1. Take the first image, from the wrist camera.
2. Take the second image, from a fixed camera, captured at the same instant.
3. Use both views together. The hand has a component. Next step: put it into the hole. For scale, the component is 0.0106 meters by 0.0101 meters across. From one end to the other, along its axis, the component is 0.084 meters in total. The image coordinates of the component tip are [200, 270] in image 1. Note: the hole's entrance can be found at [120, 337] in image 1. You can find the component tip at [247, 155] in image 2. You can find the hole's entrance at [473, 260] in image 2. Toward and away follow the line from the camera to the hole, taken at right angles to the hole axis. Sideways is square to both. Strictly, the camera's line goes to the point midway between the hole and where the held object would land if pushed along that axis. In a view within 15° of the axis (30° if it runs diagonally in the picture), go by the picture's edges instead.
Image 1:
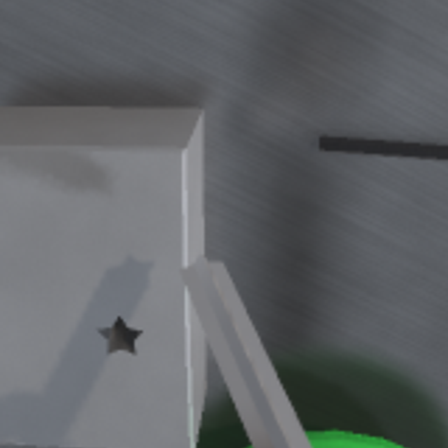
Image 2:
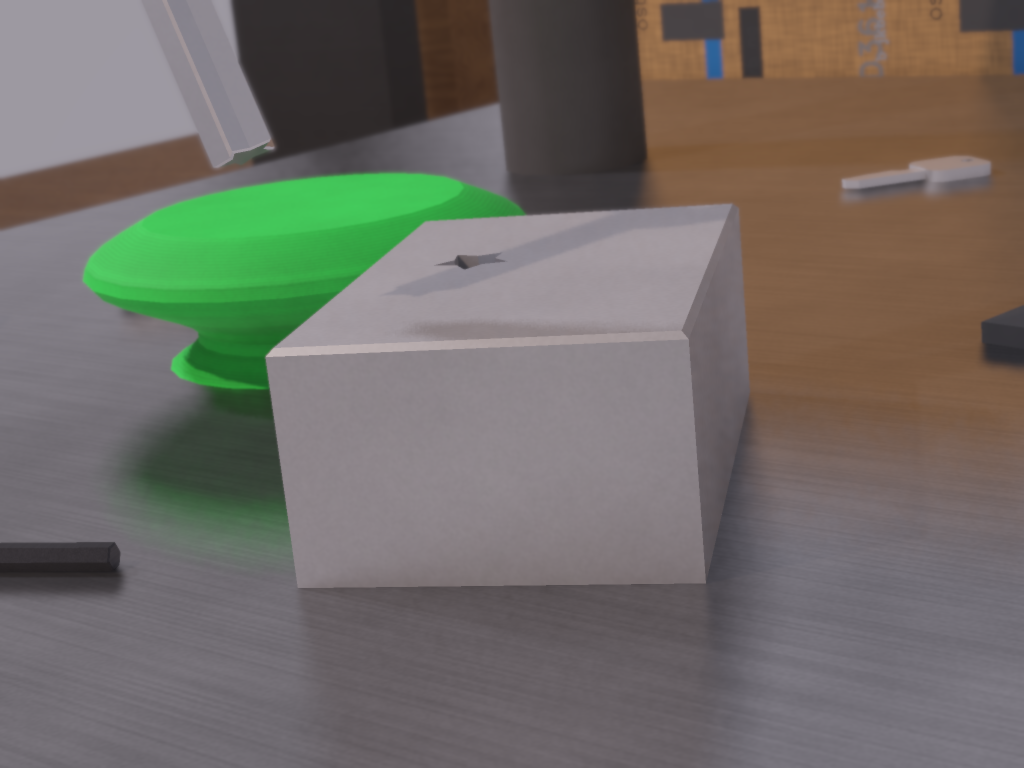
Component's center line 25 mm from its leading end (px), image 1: [232, 341]
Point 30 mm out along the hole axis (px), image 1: [99, 396]
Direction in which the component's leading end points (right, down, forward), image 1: [-0.37, -0.64, 0.67]
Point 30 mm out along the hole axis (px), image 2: [455, 87]
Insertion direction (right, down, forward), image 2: [0.10, 0.96, 0.27]
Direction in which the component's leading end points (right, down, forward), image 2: [0.40, 0.91, -0.05]
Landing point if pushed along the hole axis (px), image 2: [269, 316]
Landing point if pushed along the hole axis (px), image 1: [211, 227]
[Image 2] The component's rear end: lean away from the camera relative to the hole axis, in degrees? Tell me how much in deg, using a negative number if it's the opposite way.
20.2
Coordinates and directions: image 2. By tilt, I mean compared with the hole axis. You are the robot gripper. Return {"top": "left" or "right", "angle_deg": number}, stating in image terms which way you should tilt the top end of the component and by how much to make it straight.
{"top": "right", "angle_deg": 16.5}
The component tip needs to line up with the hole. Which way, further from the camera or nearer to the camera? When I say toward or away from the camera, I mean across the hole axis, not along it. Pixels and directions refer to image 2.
Further
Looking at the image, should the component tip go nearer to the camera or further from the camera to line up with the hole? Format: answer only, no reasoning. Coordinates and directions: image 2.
Further
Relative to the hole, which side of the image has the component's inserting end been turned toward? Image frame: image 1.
Left
